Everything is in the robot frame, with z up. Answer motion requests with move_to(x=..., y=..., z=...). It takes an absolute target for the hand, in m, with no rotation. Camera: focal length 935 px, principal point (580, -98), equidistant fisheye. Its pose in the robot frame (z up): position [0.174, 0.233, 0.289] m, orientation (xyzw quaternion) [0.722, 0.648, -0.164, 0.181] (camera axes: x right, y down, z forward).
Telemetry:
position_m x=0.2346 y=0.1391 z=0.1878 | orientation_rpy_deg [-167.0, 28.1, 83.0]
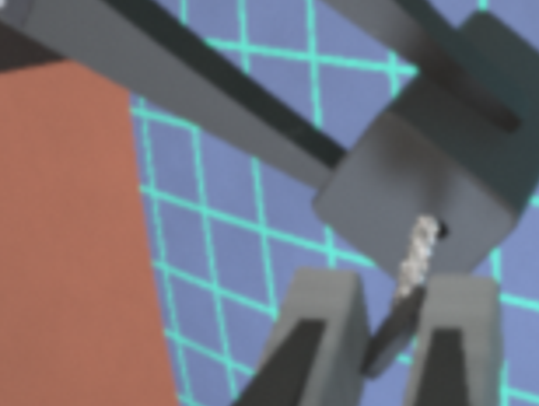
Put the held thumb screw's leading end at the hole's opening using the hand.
move_to(x=0.2369, y=0.1379, z=0.1836)
